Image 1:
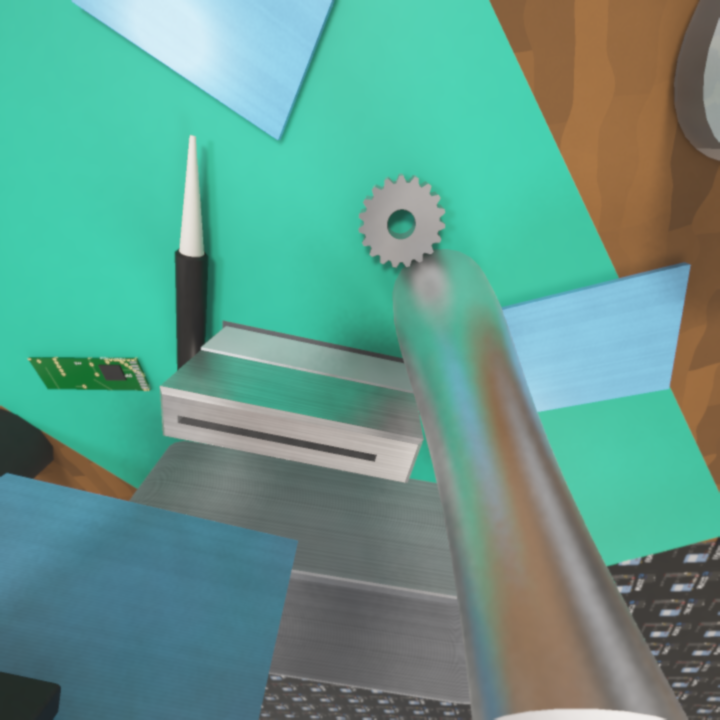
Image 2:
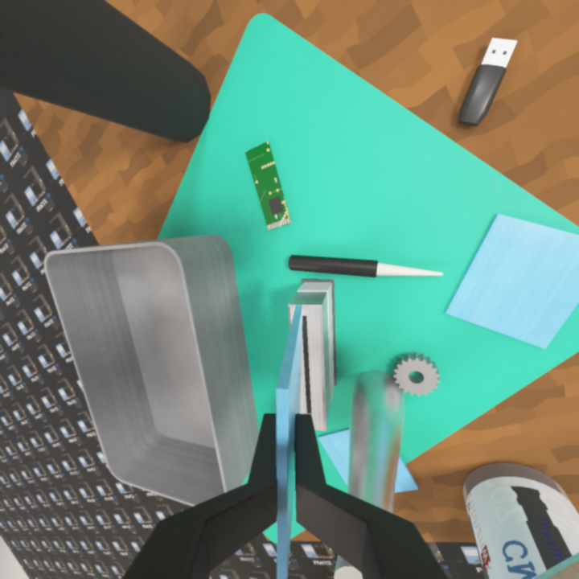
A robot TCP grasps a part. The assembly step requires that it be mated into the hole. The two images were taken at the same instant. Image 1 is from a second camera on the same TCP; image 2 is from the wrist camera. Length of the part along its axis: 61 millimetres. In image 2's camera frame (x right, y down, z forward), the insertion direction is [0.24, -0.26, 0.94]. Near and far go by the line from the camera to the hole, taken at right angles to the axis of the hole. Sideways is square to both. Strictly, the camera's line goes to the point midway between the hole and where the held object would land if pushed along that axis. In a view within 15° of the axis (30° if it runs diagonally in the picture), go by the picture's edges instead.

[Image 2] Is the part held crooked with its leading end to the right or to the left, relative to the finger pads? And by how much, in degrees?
6 degrees right
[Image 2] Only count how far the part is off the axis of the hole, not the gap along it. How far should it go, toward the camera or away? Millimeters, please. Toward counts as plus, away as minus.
-19.4 mm
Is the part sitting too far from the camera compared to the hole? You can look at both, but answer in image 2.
No
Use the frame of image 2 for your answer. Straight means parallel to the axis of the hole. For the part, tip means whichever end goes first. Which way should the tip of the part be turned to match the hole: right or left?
Right
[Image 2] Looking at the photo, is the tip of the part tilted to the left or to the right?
To the left.
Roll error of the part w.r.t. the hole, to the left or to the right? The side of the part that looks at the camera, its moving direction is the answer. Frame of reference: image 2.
Right
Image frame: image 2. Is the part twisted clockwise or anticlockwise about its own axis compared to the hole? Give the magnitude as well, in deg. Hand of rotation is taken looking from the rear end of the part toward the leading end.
4 degrees clockwise
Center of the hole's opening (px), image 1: (277, 439)
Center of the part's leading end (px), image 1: (157, 512)
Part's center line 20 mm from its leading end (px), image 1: (95, 592)
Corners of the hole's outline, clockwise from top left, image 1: (177, 415), (377, 454), (374, 461), (177, 423)
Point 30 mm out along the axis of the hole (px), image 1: (247, 512)
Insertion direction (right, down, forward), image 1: [0.05, -0.44, 0.90]
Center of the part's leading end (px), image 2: (297, 371)
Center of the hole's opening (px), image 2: (306, 367)
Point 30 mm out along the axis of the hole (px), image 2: (296, 396)
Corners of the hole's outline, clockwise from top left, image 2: (301, 315), (306, 315), (311, 413), (306, 413)
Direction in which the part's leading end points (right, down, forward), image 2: [0.10, -0.28, 0.96]
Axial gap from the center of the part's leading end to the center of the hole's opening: 37.1 mm
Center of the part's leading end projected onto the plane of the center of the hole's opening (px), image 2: (310, 338)
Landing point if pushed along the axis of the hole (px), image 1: (221, 420)
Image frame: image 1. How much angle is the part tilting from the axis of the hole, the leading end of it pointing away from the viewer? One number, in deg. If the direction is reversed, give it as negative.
8
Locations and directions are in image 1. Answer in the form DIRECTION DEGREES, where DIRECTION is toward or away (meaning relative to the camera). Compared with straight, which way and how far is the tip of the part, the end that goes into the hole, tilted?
away 8
